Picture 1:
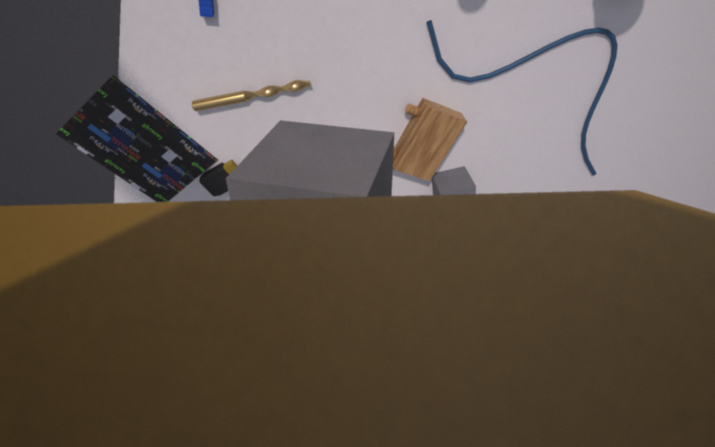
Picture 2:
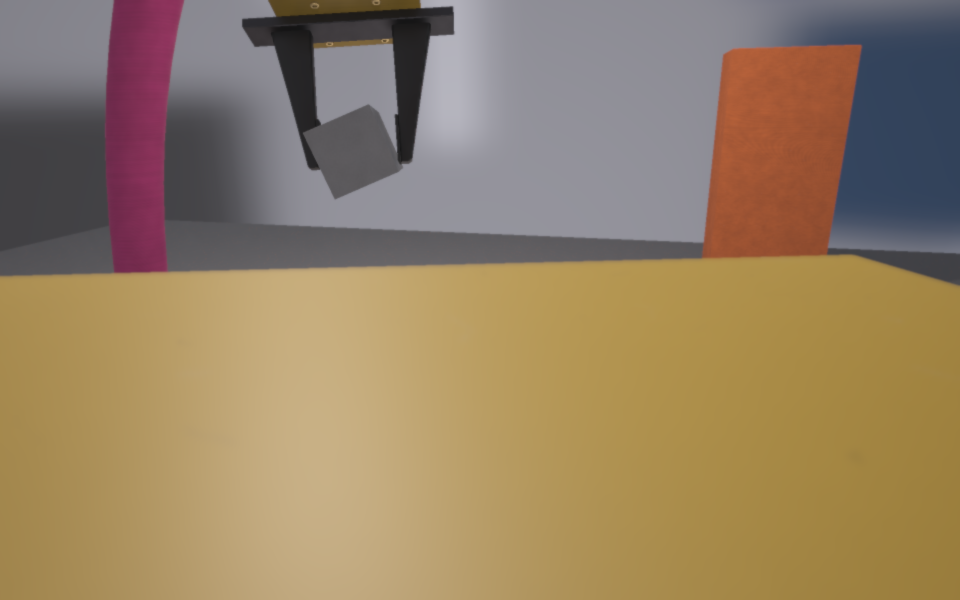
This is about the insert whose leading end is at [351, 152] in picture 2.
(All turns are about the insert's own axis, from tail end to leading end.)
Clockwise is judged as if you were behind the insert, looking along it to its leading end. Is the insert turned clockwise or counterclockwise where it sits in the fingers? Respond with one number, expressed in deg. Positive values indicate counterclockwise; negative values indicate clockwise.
-19.0
